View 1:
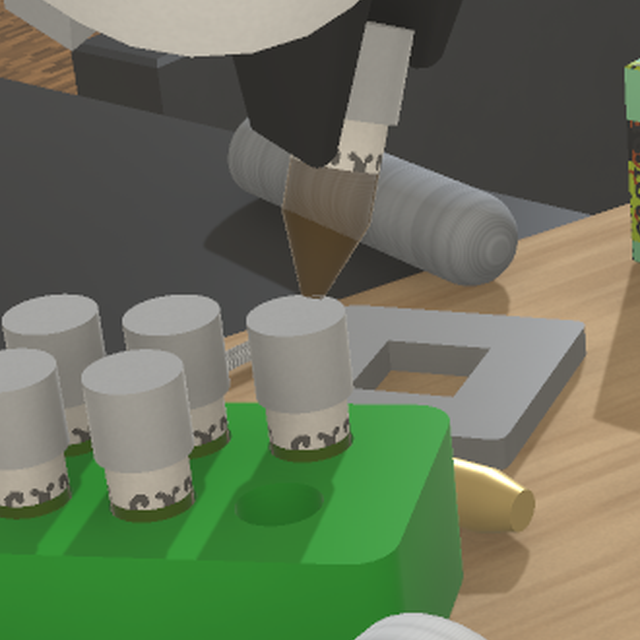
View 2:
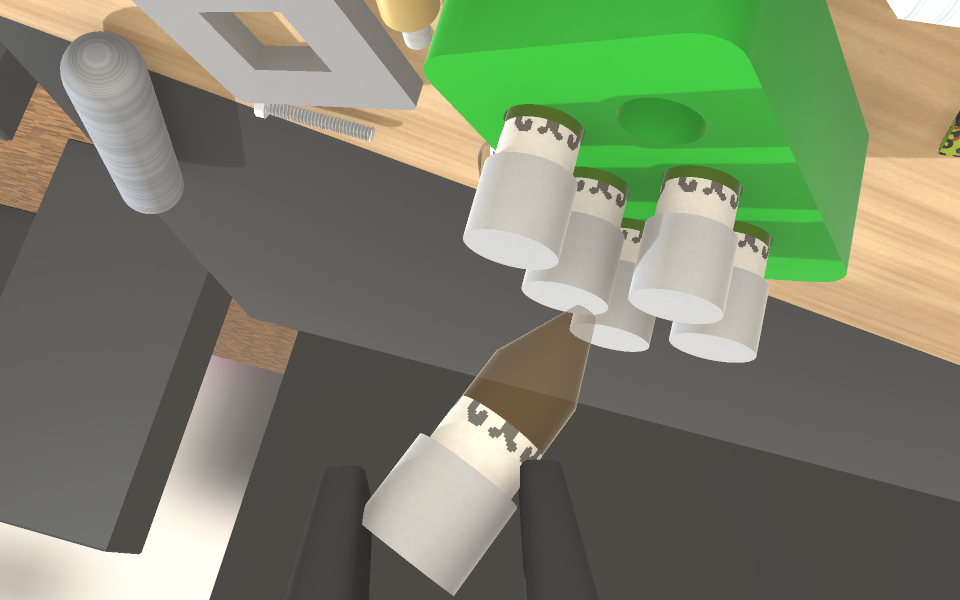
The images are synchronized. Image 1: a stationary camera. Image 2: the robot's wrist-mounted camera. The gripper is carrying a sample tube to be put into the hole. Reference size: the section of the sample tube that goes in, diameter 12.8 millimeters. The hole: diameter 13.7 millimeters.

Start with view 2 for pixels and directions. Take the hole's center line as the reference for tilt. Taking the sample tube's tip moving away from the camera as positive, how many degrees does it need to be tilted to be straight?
-2.1°
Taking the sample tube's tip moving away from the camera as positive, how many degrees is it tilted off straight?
2.1°
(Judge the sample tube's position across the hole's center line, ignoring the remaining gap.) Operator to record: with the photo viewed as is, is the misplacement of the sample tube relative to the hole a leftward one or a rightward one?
Leftward
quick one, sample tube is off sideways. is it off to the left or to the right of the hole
to the left
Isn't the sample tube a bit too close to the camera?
Yes
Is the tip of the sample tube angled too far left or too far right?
Too far right
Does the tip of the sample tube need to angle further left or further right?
Further left
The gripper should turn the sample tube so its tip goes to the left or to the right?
So the tip goes to the left.
